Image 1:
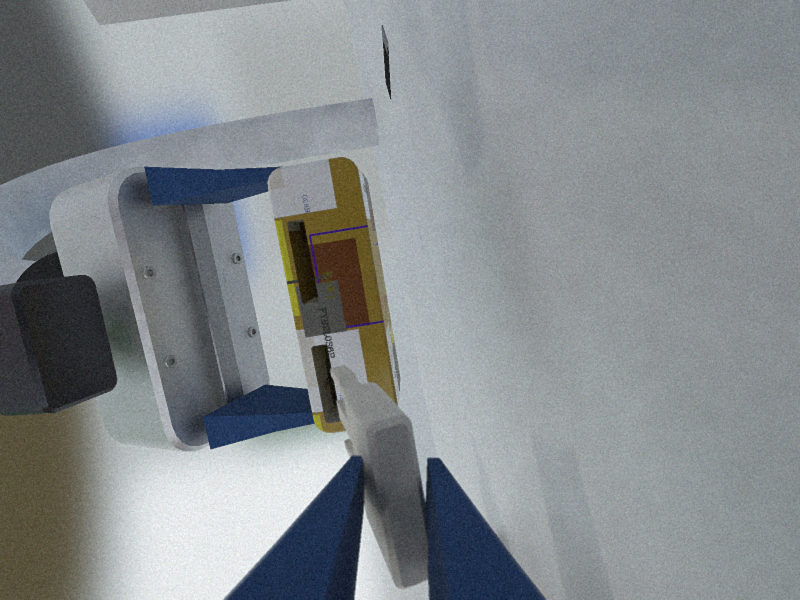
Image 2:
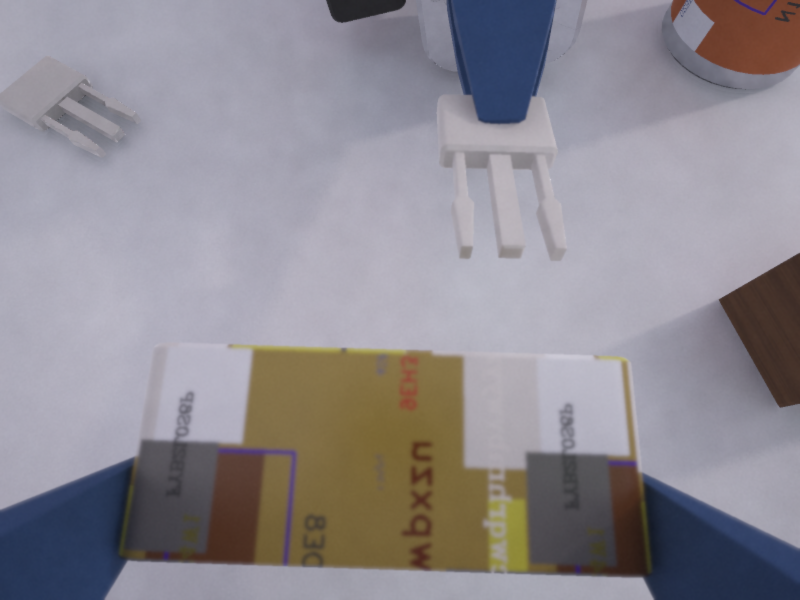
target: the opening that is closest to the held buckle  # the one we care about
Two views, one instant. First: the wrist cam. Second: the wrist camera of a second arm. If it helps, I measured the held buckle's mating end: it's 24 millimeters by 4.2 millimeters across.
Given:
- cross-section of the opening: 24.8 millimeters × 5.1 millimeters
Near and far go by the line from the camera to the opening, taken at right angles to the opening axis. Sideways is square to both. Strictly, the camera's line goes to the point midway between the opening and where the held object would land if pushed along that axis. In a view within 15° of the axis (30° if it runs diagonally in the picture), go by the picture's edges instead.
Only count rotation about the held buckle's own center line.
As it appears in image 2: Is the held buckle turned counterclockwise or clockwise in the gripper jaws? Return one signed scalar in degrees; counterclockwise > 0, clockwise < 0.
-11.2
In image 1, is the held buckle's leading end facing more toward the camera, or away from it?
away
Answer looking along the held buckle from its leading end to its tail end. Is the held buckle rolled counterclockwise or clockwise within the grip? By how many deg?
11.2 deg clockwise
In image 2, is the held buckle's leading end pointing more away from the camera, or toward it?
toward
